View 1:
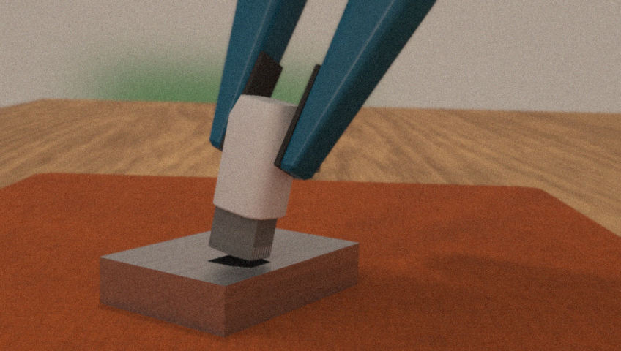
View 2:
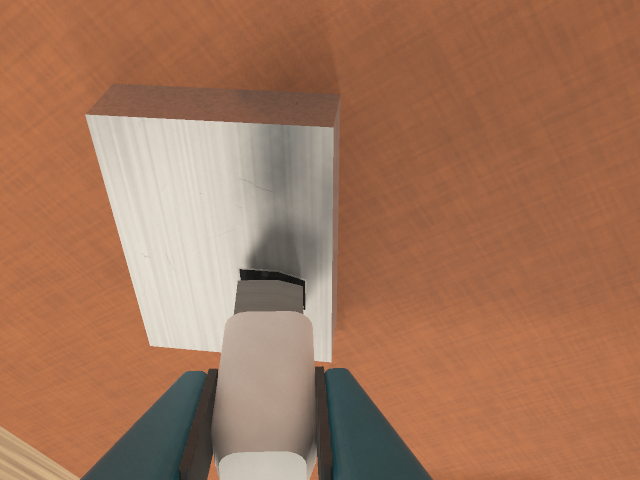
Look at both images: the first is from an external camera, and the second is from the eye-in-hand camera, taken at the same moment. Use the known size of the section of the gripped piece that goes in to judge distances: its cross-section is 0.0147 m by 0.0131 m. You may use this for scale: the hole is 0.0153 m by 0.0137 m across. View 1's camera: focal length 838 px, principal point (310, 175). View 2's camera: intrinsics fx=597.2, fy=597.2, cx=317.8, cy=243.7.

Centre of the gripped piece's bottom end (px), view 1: (241, 251)
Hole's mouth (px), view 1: (240, 261)
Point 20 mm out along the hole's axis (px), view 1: (242, 194)
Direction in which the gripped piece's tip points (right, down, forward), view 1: [-0.20, 0.97, 0.17]
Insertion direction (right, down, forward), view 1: [-0.03, 0.99, 0.14]
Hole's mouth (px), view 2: (273, 292)
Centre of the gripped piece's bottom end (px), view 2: (271, 301)
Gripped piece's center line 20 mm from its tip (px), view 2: (268, 364)
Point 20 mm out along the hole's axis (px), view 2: (256, 358)
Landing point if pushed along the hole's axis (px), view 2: (273, 292)
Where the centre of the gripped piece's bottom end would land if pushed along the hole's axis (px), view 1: (240, 261)

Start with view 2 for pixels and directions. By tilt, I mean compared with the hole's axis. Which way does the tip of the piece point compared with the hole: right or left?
Left

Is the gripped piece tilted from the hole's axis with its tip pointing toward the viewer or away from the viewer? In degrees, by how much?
6.2 degrees away

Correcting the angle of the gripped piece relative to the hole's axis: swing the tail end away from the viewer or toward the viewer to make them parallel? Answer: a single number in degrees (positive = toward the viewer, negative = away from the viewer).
-6.2

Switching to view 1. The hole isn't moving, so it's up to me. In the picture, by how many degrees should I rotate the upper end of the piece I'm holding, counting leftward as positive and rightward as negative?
9.6°

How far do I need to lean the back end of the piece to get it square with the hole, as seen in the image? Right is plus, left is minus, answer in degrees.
-9.6°
